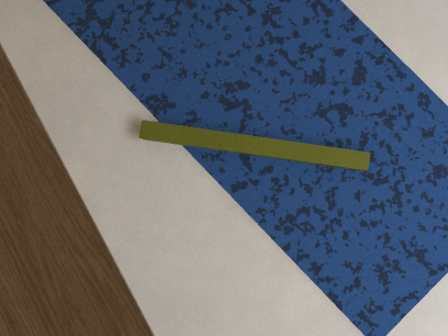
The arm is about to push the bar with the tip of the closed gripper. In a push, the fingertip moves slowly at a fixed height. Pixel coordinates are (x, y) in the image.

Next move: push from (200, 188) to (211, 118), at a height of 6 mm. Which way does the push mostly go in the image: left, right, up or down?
up

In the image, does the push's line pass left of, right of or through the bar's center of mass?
Left of it

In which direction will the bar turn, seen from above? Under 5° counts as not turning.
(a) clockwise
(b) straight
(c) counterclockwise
a
